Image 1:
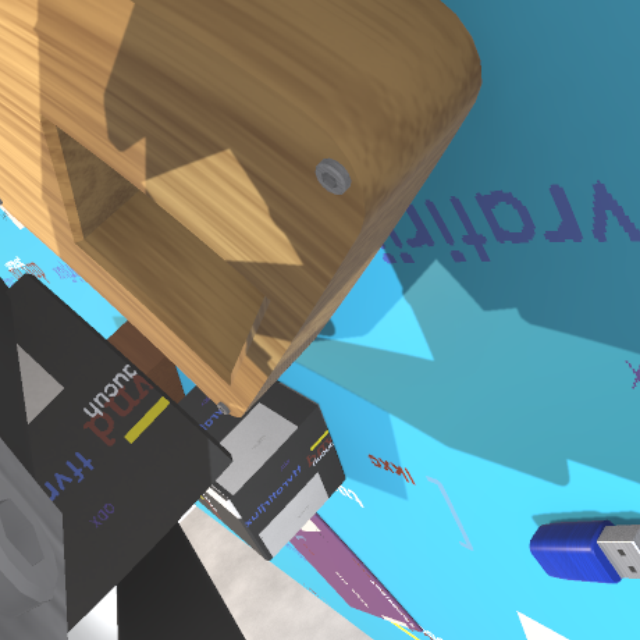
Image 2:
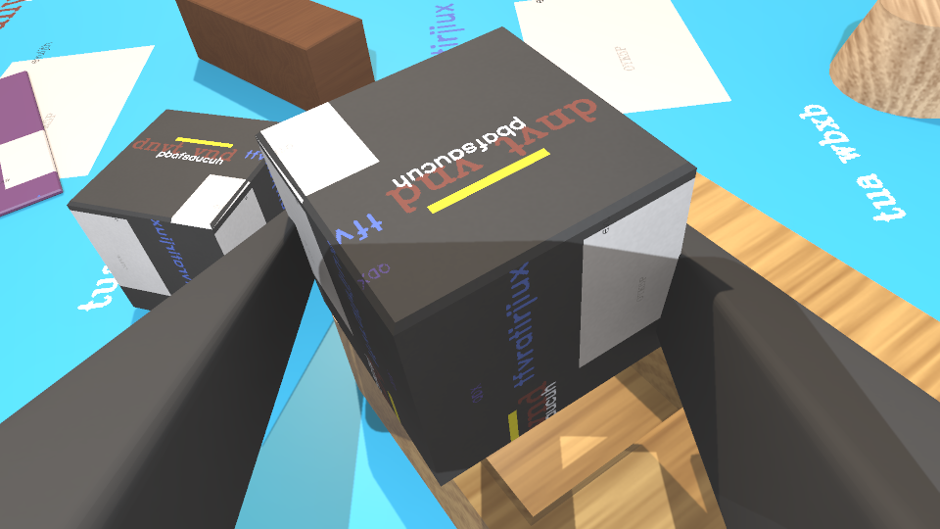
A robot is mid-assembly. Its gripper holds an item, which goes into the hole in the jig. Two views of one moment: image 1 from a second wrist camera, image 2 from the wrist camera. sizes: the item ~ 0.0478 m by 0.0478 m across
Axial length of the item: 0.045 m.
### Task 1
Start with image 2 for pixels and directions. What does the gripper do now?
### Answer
Swing the item's back end 4° away from the camera, pivoting on its leading end. Turn it 3° counterclockwise, as seen from its back end. Shift the item 13.9 mm right and 9.3 mm away from the camera. Then push it straight in.
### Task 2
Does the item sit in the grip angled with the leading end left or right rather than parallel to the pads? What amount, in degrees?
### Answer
right, 6°
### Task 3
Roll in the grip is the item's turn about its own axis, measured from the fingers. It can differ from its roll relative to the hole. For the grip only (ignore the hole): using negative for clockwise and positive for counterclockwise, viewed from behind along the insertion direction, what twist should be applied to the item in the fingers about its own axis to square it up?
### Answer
-32°
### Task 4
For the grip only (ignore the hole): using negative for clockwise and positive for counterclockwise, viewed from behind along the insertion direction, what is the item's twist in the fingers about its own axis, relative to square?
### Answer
32°
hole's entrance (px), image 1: (148, 263)
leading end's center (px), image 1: (125, 392)
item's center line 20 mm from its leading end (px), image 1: (56, 463)
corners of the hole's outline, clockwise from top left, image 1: (46, 123), (259, 297), (225, 379), (78, 244)
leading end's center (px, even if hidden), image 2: (484, 324)
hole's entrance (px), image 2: (552, 355)
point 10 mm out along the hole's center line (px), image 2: (552, 328)
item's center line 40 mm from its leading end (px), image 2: (462, 171)
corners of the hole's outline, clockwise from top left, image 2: (395, 341), (567, 242), (725, 372), (532, 512)
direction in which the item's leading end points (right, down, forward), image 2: [0.10, 0.65, 0.75]
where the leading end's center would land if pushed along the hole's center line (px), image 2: (492, 393)
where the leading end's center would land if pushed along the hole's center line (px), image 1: (205, 315)
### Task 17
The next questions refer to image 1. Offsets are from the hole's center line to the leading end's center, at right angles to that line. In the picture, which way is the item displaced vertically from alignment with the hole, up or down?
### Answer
Down
